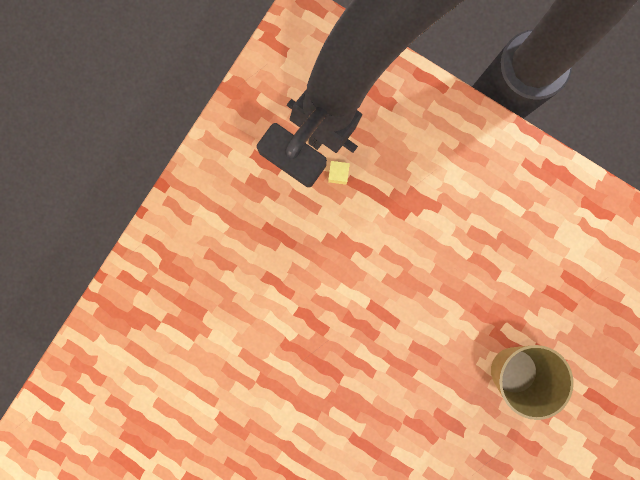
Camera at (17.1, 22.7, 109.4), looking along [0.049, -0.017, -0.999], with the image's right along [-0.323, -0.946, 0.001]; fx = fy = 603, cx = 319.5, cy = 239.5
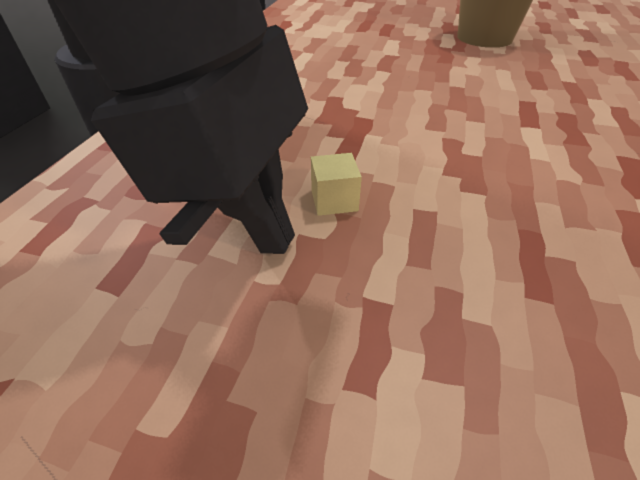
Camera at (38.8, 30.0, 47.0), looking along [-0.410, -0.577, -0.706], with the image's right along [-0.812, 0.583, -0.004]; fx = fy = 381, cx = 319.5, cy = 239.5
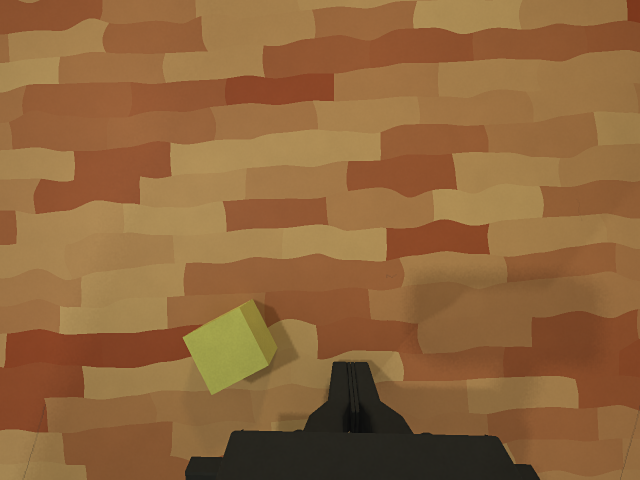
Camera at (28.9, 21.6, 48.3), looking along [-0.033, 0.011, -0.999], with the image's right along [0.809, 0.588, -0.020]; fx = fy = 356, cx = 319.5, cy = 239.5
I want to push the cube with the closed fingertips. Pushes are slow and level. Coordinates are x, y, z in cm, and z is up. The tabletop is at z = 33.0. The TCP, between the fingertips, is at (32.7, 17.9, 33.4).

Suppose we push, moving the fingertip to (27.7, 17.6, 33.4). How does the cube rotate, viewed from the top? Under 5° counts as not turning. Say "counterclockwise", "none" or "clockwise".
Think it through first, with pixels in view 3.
The push goes from (350, 377) to (249, 311).
In view 3, it goes mostly left.
The center of mass is at (233, 343). Projected to the push's height, it's at (238, 338).
The push's line passes above the center of mass.
Pushing left, above the center of mass, turns it counterclockwise.
Answer: counterclockwise
